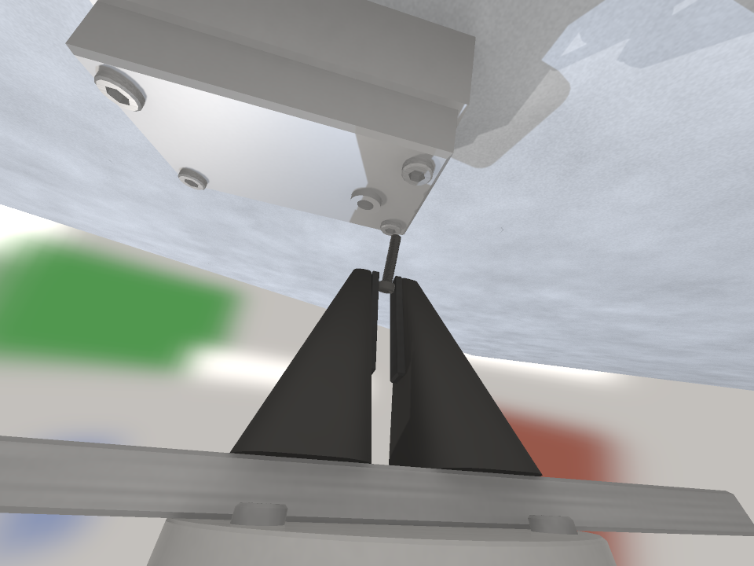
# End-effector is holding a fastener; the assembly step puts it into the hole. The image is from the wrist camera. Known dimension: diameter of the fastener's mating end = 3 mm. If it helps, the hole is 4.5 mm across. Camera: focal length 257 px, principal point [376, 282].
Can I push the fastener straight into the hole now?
No. Move the fastener 10.1 mm to the left and 5.2 mm toward the viewer. Then slide it straight in.
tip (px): [396, 236]
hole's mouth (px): [365, 205]
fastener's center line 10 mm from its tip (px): [389, 268]
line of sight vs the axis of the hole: 58°
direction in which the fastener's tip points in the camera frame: [0.20, -0.94, 0.29]
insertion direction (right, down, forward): [0.17, -0.94, 0.28]
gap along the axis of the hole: 4.7 mm
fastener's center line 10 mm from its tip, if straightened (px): [390, 269]
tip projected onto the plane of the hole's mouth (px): [398, 222]
